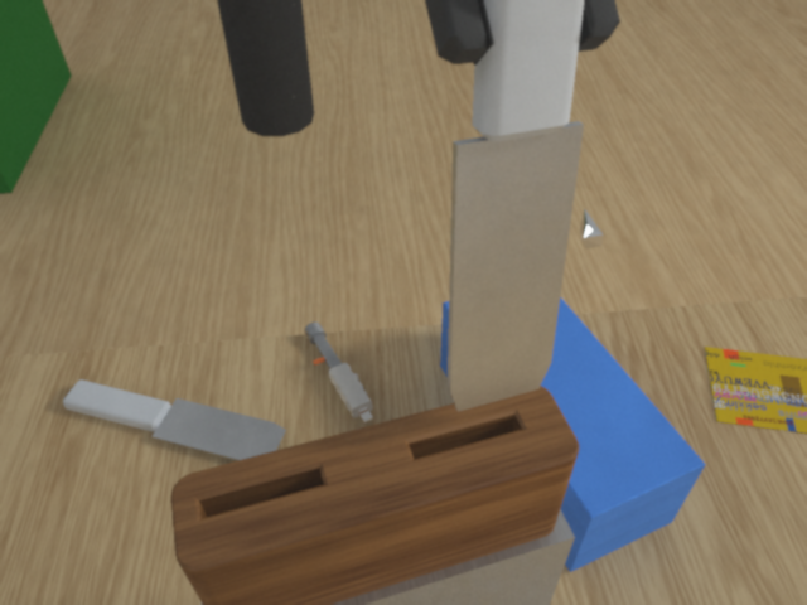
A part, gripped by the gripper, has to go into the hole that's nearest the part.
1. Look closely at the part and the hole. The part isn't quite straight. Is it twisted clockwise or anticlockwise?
anticlockwise
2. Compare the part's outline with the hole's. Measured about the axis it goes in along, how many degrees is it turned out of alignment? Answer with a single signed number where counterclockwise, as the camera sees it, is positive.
+3 degrees
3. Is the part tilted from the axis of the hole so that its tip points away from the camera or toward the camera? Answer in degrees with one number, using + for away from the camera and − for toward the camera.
-11
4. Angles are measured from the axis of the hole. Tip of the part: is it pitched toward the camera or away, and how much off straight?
Toward, 11°
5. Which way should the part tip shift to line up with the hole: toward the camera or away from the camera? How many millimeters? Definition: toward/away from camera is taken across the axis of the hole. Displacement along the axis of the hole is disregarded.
3 mm toward
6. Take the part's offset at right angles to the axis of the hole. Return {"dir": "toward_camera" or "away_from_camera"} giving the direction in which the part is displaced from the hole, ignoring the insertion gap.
{"dir": "away_from_camera"}
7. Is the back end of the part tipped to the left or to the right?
left
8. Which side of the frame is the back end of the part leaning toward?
Left
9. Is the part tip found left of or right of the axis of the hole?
right
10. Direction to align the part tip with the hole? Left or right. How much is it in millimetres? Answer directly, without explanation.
7 mm left
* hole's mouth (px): (465, 434)
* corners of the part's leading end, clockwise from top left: (456, 409), (536, 386), (538, 389), (457, 411)
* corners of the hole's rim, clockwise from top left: (408, 441), (515, 412), (522, 427), (413, 457)
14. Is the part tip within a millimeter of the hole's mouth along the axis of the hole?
no
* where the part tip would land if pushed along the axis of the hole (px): (493, 428)
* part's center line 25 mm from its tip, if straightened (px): (508, 330)
